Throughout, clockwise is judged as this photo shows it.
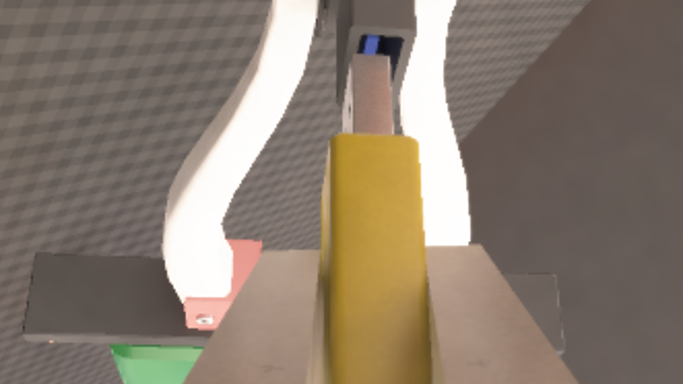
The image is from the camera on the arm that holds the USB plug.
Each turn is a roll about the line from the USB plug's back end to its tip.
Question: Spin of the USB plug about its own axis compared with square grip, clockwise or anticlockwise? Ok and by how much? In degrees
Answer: clockwise, 8°
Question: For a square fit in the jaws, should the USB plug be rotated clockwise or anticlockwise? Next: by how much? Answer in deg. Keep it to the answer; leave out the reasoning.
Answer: anticlockwise, 8°
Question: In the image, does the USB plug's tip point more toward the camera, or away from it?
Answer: away
